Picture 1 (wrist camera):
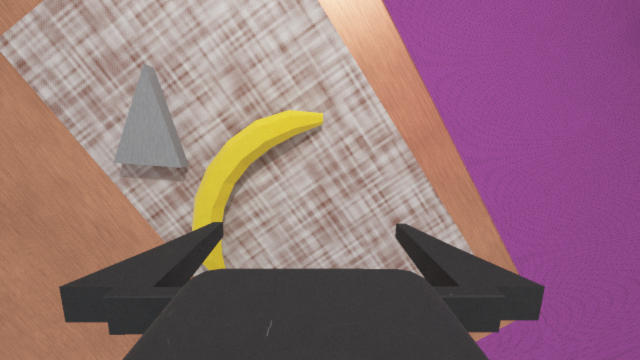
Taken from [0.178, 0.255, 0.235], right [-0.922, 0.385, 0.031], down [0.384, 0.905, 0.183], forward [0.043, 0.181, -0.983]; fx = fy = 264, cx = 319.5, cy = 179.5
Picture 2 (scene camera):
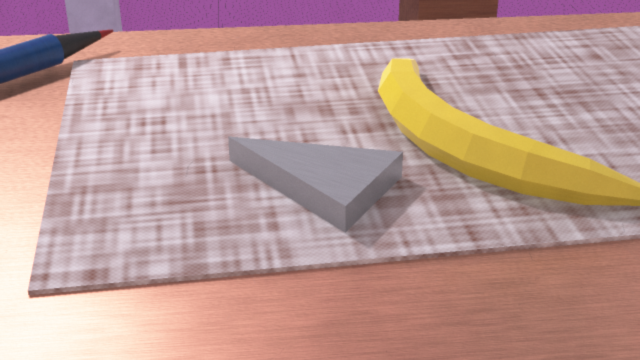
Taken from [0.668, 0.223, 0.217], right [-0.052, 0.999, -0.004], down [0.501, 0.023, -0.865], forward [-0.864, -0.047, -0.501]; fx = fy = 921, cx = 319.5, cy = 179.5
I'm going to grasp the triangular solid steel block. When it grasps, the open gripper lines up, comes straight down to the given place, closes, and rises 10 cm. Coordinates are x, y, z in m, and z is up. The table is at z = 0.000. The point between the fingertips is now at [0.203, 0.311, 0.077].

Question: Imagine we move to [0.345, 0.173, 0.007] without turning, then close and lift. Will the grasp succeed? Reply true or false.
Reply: false
